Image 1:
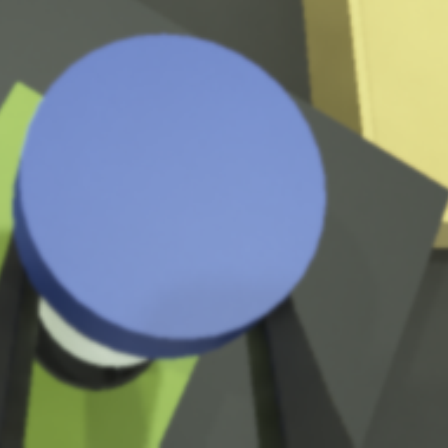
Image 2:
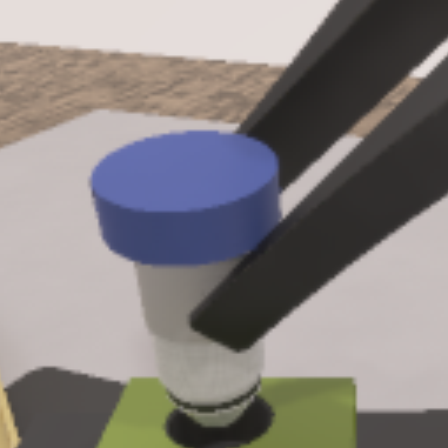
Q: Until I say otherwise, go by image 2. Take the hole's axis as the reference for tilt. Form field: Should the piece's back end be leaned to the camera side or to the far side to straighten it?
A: The back end should be leaned 7° to the far side.
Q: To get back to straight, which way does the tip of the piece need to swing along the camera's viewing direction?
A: Toward the camera
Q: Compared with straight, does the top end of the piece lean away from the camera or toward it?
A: toward
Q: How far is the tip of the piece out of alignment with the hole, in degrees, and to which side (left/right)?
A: 2 degrees, right
